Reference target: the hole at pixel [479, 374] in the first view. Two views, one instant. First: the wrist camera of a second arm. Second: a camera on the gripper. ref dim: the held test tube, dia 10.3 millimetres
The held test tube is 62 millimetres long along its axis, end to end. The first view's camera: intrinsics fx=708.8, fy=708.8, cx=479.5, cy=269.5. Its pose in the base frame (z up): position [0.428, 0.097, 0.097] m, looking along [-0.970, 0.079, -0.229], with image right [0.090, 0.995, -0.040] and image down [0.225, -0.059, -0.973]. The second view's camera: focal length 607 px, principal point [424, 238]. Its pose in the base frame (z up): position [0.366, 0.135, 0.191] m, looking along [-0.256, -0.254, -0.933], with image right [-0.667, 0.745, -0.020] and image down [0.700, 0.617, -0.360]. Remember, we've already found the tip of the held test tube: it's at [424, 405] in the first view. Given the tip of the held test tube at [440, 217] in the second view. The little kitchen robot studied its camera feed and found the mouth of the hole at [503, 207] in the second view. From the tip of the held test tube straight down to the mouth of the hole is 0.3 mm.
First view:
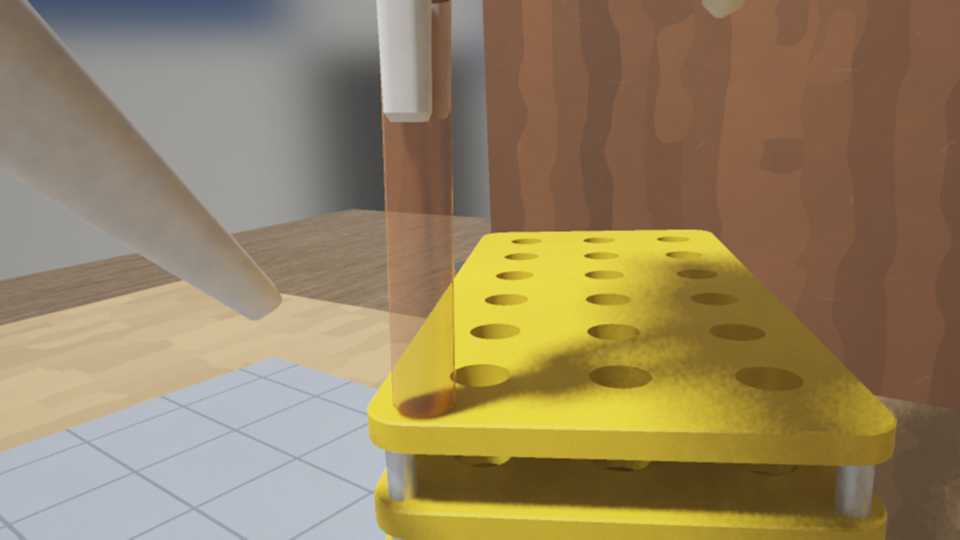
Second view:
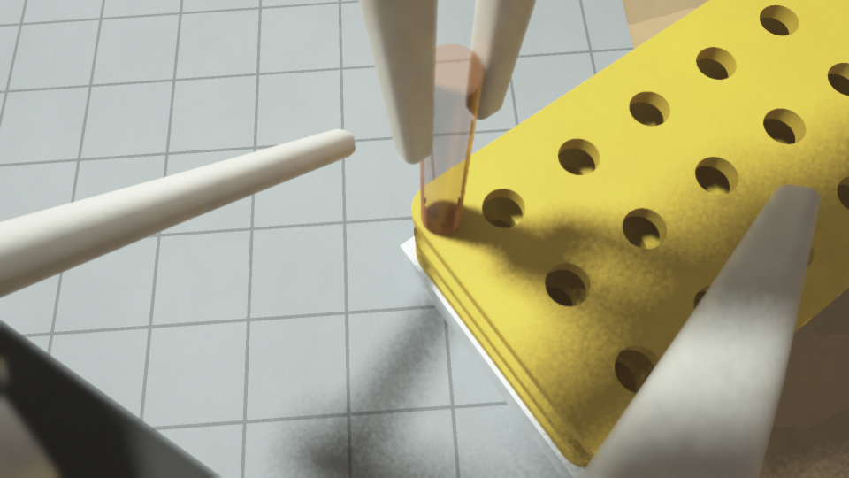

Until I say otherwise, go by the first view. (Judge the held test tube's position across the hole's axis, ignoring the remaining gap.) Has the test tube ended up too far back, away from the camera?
No

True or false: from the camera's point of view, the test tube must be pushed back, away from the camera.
True

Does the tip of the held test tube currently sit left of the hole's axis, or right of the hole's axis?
left

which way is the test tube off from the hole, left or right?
left

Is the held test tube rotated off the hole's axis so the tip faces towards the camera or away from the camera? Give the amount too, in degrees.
away, 0.4°

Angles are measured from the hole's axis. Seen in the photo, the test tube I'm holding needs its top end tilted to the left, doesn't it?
Yes

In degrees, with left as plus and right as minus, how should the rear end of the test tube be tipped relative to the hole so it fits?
+2.0°
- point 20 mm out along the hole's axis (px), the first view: [475, 267]
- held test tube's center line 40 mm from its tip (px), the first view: [418, 158]
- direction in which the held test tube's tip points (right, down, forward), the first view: [0.00, 0.97, 0.23]
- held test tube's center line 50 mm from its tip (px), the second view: [448, 112]
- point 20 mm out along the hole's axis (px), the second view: [512, 171]
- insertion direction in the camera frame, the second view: [0.02, 0.36, 0.93]
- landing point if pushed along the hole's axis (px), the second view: [440, 217]
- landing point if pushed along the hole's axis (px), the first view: [424, 407]
